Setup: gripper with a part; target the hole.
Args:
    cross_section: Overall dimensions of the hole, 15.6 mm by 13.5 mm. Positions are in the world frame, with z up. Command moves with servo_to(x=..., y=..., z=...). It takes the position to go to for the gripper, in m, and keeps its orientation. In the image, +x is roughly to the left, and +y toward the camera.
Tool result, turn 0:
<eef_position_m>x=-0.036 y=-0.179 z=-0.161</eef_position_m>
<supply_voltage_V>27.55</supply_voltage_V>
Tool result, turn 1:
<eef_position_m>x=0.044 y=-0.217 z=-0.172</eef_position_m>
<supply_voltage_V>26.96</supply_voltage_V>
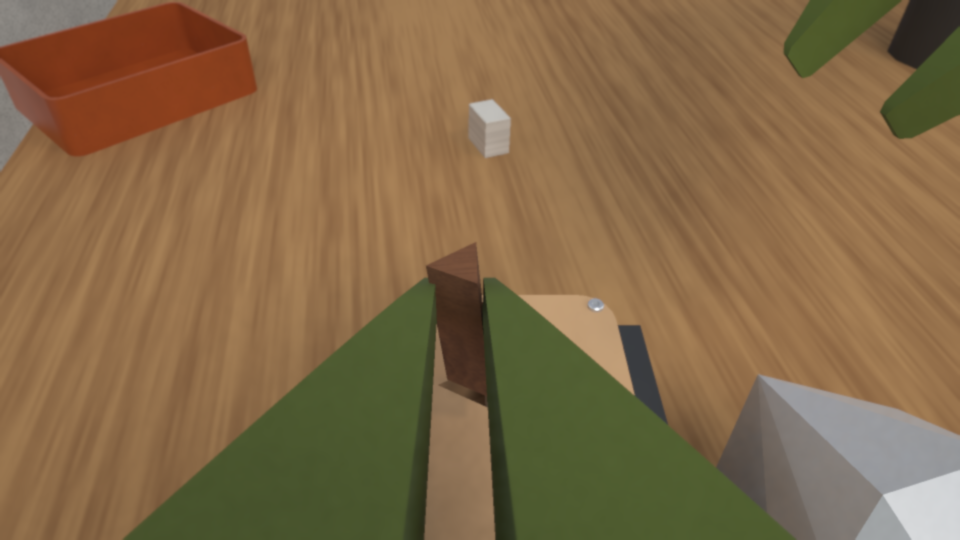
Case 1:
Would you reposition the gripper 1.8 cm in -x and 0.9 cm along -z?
servo_to(x=0.026, y=-0.217, z=-0.181)

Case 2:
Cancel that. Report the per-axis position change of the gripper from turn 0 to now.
x=0.080 y=-0.038 z=-0.011

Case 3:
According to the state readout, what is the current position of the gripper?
x=0.044 y=-0.217 z=-0.172
